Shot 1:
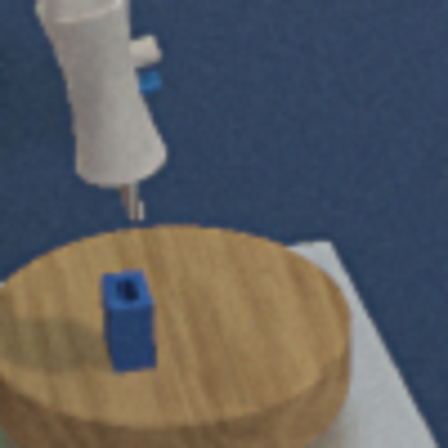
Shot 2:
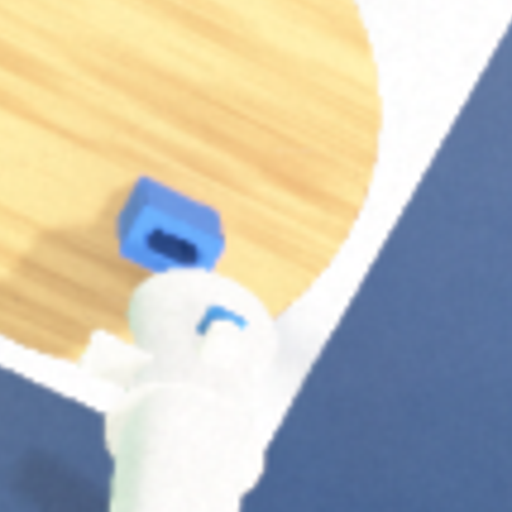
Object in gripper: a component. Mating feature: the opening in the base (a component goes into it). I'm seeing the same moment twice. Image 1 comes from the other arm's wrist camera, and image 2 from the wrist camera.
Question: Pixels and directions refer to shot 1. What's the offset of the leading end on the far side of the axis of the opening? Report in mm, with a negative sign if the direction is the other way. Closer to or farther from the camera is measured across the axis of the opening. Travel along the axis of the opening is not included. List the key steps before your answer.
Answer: Shot 1: leading end at (135, 220), opening at (126, 289)
Shot 2: leading end at (207, 286), opening at (172, 249)
Let g be the gap along the axis, d the offset away from shot 1's camera, and s the offset to the right in shot 1
s ≈ 1.5 mm
In shot 1 it looks 7.7 mm out along the axis: 0.85 g + 0.52 d = 7.7
In shot 2 it looks 3.6 mm out along the axis: 0.33 g - 0.67 d - 0.67 s = 3.6
Solving: g = 10.2 mm, d = -1.9 mm
=> -1.9
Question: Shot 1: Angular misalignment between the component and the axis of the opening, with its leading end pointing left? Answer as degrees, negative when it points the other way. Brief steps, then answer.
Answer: Leading end at (135, 220)
20 mm back along its center line: (96, 61)
If it were straight, that would be at (127, 60)
The difference has a component of 31.1 px left
At about 9.21 px/mm, that's 31.1 / 9.21 = 3.4 mm
Its back end leans asin(3.4 / 20) = 10° that way, so its leading end points right
=> -10
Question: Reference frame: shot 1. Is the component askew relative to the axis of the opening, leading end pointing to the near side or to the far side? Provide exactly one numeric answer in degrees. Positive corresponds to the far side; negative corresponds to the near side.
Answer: -2
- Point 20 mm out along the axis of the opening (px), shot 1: (118, 136)
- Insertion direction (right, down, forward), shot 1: [0.03, 0.87, 0.50]
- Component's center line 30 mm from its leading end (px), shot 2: (181, 460)
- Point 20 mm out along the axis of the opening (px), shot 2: (186, 328)
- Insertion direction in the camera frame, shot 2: [0.00, -0.47, 0.88]
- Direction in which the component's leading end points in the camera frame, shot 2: [0.13, -0.57, 0.81]
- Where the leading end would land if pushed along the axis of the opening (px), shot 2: (200, 247)
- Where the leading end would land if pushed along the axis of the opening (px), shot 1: (139, 297)
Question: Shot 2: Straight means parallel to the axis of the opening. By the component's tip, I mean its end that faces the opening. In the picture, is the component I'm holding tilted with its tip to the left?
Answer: No
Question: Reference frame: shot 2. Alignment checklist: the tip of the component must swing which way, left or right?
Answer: left
